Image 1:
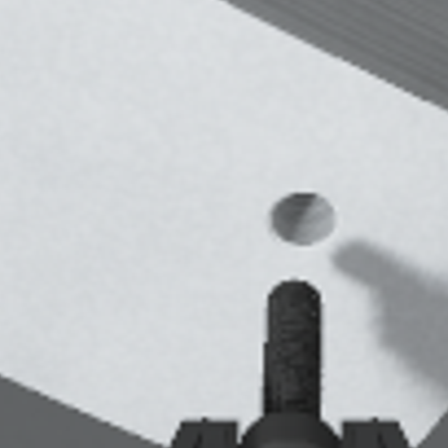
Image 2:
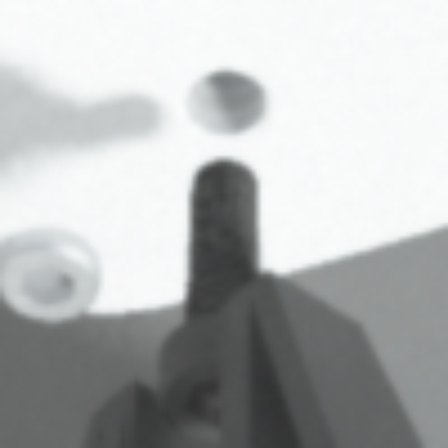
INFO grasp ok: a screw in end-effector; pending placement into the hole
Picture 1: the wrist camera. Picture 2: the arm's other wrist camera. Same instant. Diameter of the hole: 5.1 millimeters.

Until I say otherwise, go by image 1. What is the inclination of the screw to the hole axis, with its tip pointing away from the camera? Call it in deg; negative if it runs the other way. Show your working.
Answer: Tip at [294, 299]
10 mm back along its center line: [291, 391]
If it were straight, that would be at [295, 388]
The difference has a component of 3.0 px away from the camera
At about 11.18 px/mm, that's 3.0 / 11.18 = 0.3 mm
Its rear end leans asin(0.3 / 10) = 2° that way, so its tip points towards the camera
Answer: -2
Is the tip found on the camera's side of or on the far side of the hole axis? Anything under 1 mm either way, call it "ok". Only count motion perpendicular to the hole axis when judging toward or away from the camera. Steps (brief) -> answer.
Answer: Image 1: tip at [294, 299], hole at [304, 222]
Image 2: tip at [224, 183], hole at [225, 107]
Let g be the gap along the axis, d the offset away from image 1's camera, and s the offset to the right in image 1
s ≈ -0.8 mm
In image 1 it looks 5.6 mm out along the axis: 0.55 g + 0.83 d + 0.01 s = 5.6
In image 2 it looks 4.3 mm out along the axis: 0.57 g - 0.53 d + 0.63 s = 4.3
Solving: g = 9.1 mm, d = 0.7 mm
Answer: ok
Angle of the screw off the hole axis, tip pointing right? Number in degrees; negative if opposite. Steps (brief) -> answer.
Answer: Tip at [294, 299]
10 mm back along its center line: [291, 391]
If it were straight, that would be at [295, 388]
The difference has a component of 3.2 px left
At about 15.36 px/mm, that's 3.2 / 15.36 = 0.2 mm
Its rear end leans asin(0.2 / 10) = 1° that way, so its tip points right
Answer: 1
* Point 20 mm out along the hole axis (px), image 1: [307, 389]
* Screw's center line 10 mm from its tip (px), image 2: [223, 295]
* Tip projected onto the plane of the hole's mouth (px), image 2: [224, 93]
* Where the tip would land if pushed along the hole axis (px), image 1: [294, 230]
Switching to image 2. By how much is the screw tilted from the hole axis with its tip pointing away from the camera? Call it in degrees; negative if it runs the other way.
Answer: 2
